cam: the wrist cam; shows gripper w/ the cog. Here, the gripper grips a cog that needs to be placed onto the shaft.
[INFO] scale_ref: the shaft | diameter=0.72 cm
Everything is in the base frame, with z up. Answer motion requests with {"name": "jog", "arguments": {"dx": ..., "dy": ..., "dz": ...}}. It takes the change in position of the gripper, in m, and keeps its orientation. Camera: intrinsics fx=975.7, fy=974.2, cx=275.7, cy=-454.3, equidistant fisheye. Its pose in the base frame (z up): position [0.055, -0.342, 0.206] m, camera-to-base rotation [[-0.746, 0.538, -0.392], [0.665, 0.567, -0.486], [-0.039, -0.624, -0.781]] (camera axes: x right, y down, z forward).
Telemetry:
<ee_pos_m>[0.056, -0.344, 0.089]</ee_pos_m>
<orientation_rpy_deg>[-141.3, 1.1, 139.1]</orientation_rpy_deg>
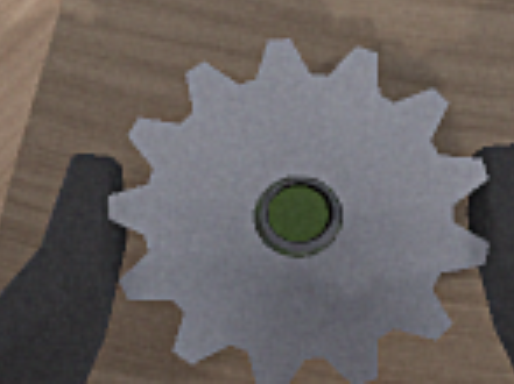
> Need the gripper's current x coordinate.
0.056
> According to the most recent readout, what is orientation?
[-141.3, 1.1, 139.1]
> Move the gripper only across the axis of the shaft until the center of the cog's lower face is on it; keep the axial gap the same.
{"name": "jog", "arguments": {"dx": 0.000, "dy": 0.000, "dz": 0.000}}
